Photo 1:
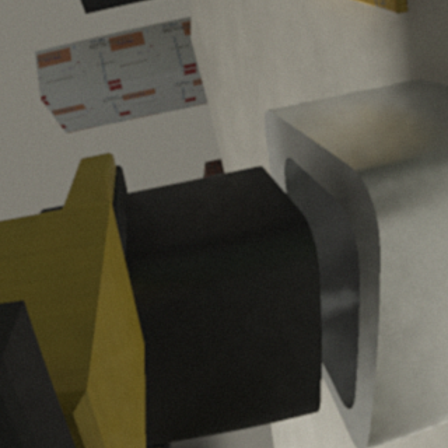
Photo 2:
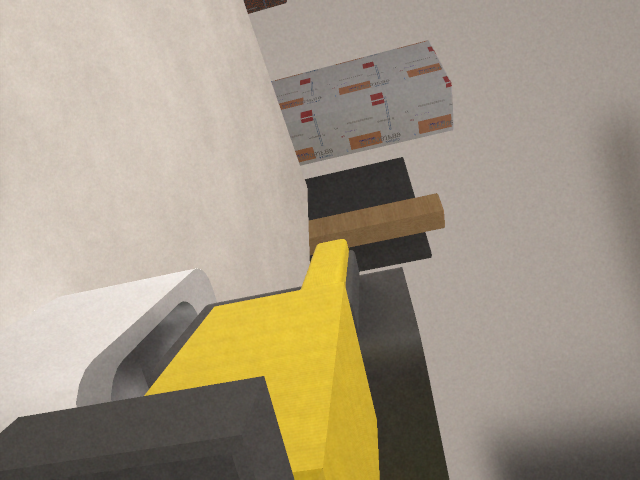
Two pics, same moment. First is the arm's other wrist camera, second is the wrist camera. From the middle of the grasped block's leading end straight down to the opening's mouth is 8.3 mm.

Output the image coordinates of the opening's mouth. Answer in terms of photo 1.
(319, 278)
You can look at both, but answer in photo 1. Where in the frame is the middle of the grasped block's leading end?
(289, 283)
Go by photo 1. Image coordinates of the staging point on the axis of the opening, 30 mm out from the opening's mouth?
(207, 303)
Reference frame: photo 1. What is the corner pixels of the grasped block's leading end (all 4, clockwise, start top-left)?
(255, 157), (317, 231), (320, 427), (272, 313)
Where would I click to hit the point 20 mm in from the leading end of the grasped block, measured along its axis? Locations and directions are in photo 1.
(213, 300)
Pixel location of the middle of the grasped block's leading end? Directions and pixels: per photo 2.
(211, 414)
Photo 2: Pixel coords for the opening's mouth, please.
(184, 414)
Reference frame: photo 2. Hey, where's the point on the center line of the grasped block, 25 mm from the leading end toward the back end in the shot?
(296, 401)
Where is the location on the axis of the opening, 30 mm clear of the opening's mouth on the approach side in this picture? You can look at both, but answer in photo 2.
(284, 398)
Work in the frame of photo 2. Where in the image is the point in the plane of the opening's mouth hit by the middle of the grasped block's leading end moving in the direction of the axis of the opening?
(184, 419)
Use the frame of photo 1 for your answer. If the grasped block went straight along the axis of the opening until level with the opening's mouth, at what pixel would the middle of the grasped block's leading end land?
(320, 276)
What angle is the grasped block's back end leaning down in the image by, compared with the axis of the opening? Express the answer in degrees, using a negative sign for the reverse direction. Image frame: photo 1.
0
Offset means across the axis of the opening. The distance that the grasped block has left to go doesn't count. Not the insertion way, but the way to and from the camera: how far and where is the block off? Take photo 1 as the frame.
1.2 mm too close to the camera
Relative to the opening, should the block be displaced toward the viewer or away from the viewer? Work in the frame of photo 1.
Away from the viewer
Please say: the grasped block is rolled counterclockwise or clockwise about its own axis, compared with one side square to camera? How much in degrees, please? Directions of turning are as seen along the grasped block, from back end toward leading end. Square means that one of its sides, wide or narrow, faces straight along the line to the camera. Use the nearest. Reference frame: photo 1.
32° clockwise
